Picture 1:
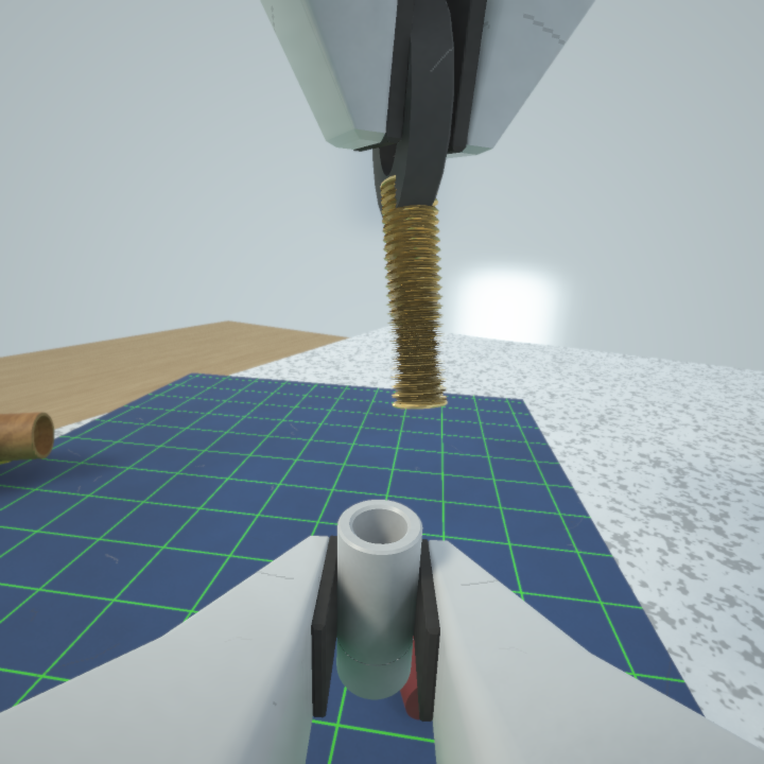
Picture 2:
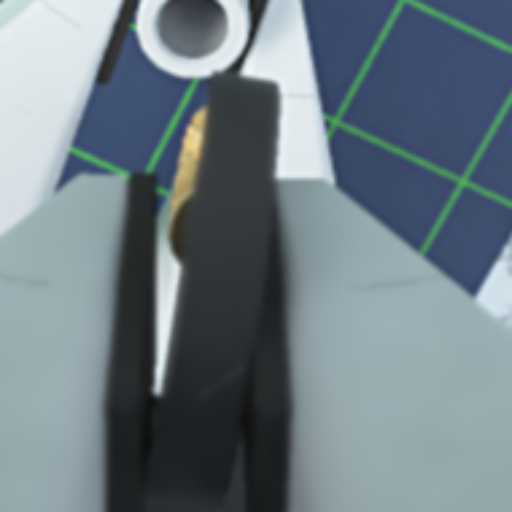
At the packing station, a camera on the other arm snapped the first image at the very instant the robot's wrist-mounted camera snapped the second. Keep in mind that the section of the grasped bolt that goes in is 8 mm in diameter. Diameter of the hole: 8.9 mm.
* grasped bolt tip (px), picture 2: x=223, y=139
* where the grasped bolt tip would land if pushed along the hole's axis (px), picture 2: x=226, y=50
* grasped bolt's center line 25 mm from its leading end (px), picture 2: x=219, y=211

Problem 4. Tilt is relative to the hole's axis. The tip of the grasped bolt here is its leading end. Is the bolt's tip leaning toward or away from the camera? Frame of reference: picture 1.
It's leaning toward the camera.
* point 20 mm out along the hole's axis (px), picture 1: x=385, y=407

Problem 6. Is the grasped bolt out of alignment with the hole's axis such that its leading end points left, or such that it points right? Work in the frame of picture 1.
right

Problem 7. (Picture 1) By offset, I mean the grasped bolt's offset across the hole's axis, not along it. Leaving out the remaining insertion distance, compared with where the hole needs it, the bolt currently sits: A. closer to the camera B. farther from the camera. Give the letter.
A
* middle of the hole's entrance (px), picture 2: x=193, y=27
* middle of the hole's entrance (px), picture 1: x=380, y=523

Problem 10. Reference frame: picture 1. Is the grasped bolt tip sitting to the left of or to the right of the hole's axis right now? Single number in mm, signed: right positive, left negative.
4.9

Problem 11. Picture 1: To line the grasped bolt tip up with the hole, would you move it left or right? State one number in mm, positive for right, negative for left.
-4.9
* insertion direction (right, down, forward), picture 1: [-0.04, 0.94, 0.33]
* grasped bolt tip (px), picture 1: x=419, y=405
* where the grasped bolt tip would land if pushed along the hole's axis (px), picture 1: x=410, y=530
